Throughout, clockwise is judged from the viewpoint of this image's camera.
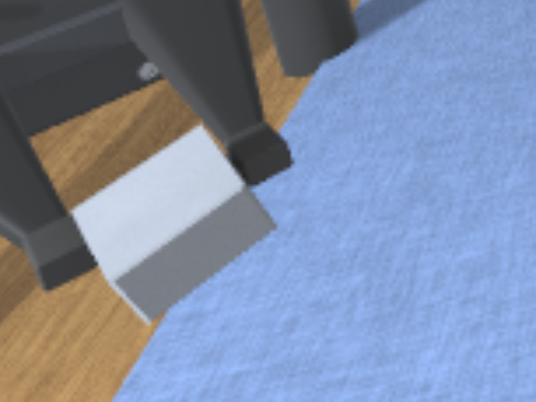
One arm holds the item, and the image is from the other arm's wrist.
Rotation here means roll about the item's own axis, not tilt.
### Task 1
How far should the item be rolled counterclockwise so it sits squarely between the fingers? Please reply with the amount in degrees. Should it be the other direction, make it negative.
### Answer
-13.8
